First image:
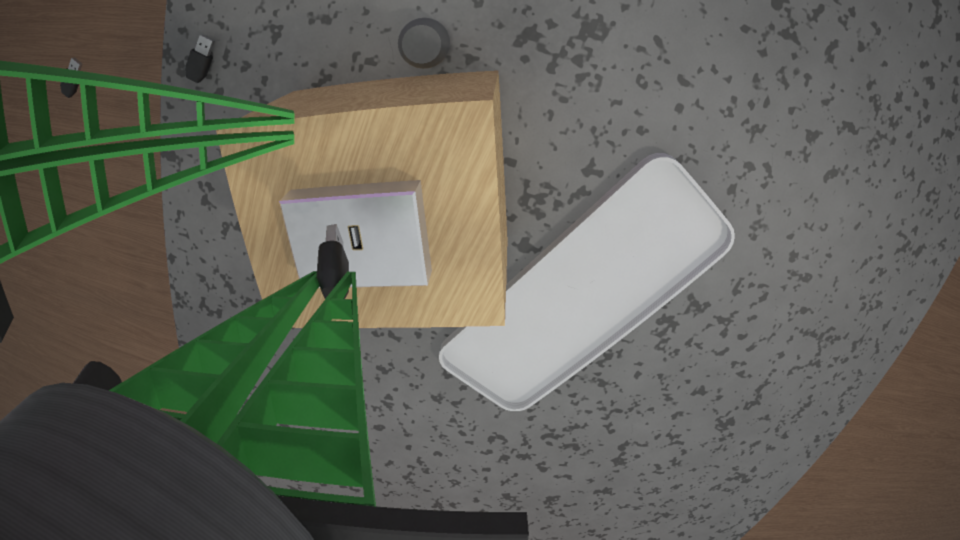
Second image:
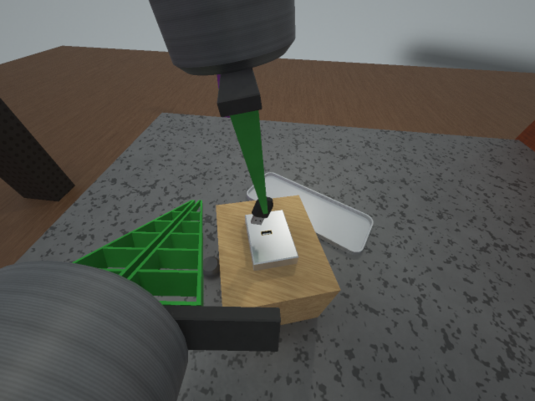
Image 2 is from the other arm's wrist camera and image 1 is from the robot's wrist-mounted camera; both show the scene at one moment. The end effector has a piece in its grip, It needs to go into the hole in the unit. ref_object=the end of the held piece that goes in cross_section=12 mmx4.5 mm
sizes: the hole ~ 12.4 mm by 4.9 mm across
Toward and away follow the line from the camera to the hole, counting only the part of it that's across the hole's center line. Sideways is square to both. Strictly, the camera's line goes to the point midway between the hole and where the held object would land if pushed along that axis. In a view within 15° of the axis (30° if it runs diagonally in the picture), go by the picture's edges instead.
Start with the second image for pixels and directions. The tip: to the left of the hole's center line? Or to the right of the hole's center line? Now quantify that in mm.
Left, 12.5 mm

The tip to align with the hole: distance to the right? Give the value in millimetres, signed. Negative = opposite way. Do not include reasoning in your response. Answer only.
12.5

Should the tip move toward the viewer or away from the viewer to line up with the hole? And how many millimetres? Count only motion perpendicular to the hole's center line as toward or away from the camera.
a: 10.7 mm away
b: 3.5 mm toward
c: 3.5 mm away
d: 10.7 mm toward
c

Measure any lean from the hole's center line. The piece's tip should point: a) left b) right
b

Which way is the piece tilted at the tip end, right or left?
Left

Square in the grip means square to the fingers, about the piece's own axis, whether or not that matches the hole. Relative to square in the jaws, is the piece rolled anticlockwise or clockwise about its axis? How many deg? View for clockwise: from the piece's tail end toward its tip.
Anticlockwise, 3.9°

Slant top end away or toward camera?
toward
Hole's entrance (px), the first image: (355, 237)
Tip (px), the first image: (335, 233)
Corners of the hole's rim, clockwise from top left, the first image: (348, 226), (358, 225), (362, 249), (353, 249)
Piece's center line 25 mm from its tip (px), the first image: (333, 279)
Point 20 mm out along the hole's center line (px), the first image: (343, 258)
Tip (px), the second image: (255, 223)
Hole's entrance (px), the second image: (266, 232)
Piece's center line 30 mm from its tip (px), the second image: (265, 201)
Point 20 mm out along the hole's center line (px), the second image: (267, 222)
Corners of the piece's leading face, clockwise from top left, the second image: (250, 221), (260, 222), (261, 225), (251, 223)
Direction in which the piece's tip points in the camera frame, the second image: [-0.35, 0.79, 0.50]
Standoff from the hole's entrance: 22.1 mm
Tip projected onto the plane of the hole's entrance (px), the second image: (255, 234)
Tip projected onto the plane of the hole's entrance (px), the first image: (349, 213)
